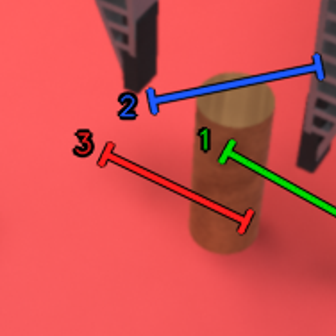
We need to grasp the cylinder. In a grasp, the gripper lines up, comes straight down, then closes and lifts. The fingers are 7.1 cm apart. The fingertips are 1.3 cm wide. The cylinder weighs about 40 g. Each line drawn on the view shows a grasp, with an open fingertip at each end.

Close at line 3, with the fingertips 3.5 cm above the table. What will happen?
It slips out as the fingers close.
